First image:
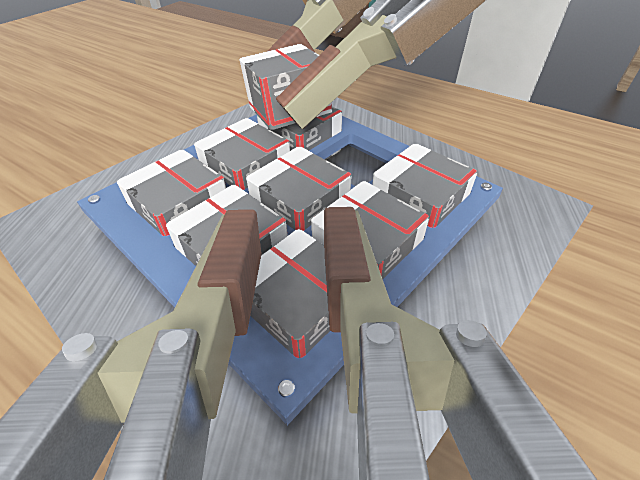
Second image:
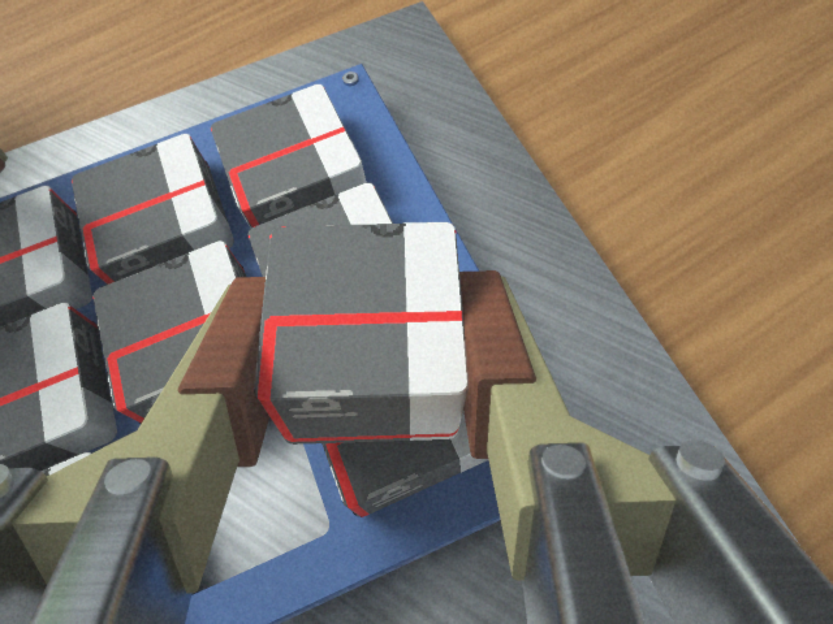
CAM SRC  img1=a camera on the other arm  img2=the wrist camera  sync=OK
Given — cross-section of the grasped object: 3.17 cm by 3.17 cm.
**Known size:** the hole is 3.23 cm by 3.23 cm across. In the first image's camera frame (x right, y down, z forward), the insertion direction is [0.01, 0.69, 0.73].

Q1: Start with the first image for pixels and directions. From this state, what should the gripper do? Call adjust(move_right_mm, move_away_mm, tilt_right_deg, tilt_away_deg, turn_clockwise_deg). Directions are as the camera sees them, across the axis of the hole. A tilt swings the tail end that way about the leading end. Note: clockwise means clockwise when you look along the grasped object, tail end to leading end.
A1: adjust(31.3, -19.4, 4, -4, -21)
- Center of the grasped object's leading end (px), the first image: (289, 109)
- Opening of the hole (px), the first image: (355, 158)
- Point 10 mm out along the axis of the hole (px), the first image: (356, 140)
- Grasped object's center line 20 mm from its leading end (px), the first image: (283, 66)
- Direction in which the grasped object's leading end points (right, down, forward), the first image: [0.08, 0.73, 0.68]
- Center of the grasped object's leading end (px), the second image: (371, 362)
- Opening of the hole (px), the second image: (233, 488)
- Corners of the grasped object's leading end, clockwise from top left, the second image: (294, 294), (447, 290), (458, 439), (283, 445)
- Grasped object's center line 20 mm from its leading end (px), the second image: (363, 312)
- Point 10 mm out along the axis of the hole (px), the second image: (214, 479)
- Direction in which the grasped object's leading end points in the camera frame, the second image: [0.00, 0.48, 0.88]
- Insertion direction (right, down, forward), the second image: [0.09, 0.44, 0.90]
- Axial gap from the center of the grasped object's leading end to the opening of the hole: 15.4 mm
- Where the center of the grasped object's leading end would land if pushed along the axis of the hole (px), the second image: (382, 387)
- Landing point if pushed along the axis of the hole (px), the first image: (291, 137)
